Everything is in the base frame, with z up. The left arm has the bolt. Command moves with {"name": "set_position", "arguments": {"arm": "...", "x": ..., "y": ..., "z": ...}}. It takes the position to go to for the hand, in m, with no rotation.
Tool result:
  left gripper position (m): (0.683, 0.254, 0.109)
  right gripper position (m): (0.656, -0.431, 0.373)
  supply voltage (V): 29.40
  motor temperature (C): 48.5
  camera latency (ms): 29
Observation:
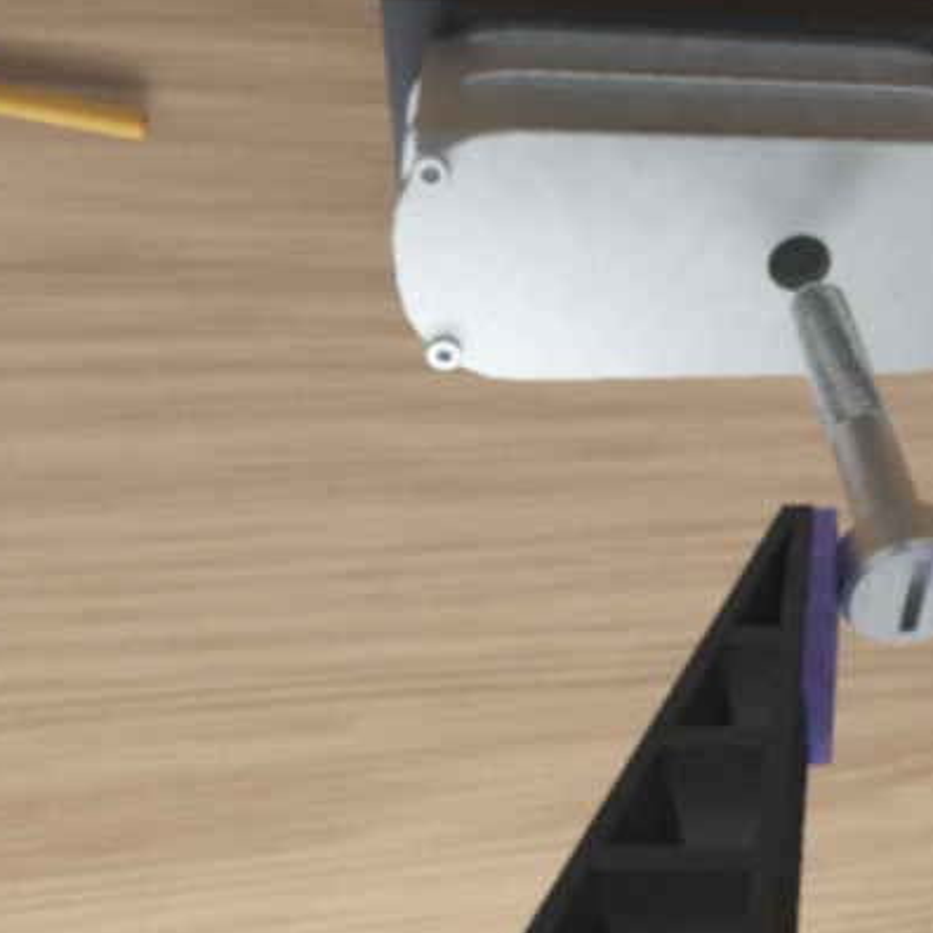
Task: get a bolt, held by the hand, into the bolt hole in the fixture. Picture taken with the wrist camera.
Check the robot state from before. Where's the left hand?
(0.683, 0.254, 0.109)
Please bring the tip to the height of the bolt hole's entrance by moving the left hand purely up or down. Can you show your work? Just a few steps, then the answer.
Now at (0.683, 0.254, 0.109)
Move by (0.000, 0.000, -0.010)
x: 0.683 + 0.000 = 0.683
y: 0.254 + 0.000 = 0.254
z: 0.109 - 0.010 = 0.099
Answer: {"name": "set_position", "arguments": {"arm": "left", "x": 0.683, "y": 0.254, "z": 0.099}}
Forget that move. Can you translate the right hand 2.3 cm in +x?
{"name": "set_position", "arguments": {"arm": "right", "x": 0.679, "y": -0.431, "z": 0.373}}
